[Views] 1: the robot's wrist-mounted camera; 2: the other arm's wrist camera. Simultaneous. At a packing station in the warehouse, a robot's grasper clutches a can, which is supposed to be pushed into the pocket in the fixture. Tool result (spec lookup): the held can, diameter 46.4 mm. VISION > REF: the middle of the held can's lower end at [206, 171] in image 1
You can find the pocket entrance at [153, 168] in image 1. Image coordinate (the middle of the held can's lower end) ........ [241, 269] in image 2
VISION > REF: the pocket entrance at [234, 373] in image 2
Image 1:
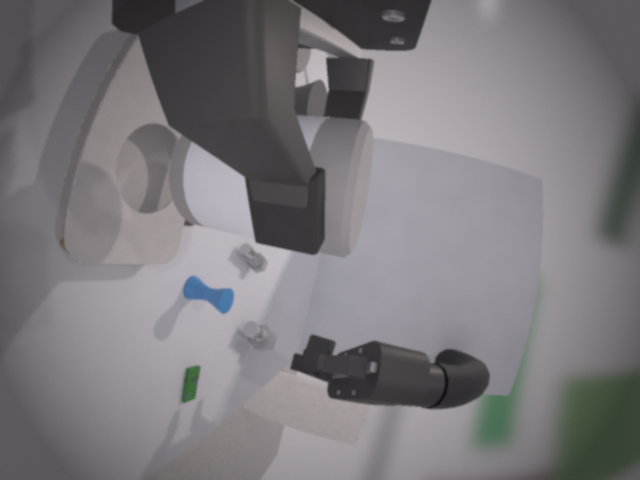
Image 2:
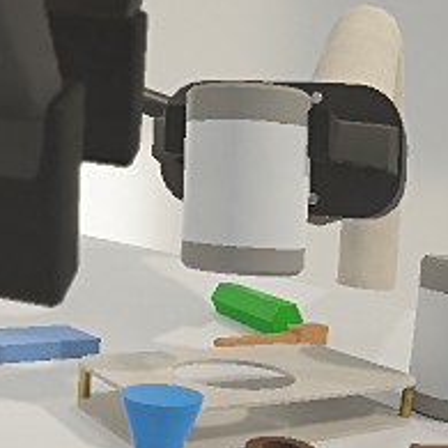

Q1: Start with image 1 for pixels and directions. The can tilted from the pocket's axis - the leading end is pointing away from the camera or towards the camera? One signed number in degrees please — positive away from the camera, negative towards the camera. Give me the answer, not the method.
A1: 0
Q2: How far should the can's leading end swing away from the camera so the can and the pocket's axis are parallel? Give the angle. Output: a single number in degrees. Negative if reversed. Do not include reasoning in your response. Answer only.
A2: 0
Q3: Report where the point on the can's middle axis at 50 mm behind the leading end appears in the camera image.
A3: [317, 183]
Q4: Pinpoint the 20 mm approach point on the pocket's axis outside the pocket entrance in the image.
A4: [177, 169]
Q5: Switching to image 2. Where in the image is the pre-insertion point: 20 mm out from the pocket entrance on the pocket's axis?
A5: [238, 321]
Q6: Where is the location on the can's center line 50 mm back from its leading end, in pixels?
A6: [248, 134]
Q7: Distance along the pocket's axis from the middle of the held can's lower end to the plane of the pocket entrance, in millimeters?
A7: 40 mm
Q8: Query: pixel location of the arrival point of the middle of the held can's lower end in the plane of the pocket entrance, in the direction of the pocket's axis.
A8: [233, 373]
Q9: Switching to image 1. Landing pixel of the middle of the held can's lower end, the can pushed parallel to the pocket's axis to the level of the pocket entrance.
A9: [153, 168]
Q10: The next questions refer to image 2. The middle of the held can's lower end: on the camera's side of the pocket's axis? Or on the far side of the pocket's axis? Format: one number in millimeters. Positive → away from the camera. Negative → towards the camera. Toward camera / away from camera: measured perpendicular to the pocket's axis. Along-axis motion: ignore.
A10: 0
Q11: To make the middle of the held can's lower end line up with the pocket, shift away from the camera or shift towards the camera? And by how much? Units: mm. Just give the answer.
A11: 0 mm
